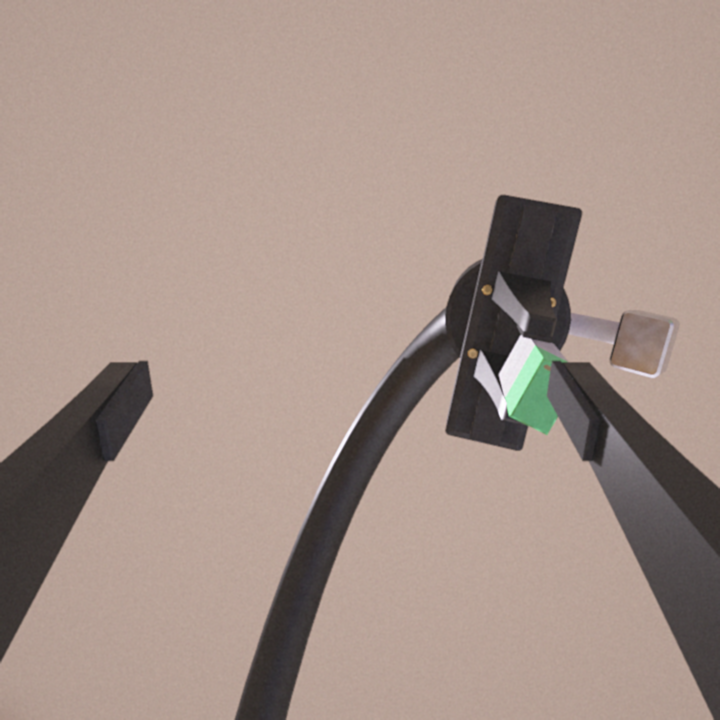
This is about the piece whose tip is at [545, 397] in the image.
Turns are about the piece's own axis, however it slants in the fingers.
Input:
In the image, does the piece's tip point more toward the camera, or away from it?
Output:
toward
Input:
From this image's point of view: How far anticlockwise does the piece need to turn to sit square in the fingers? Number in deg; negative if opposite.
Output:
15.3
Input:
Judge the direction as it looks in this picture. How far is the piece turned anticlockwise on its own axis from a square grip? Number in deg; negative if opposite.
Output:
-15.3
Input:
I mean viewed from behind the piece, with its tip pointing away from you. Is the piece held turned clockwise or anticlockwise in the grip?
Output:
anticlockwise
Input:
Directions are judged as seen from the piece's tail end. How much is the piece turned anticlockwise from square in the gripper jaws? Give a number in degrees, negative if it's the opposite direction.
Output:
15.3
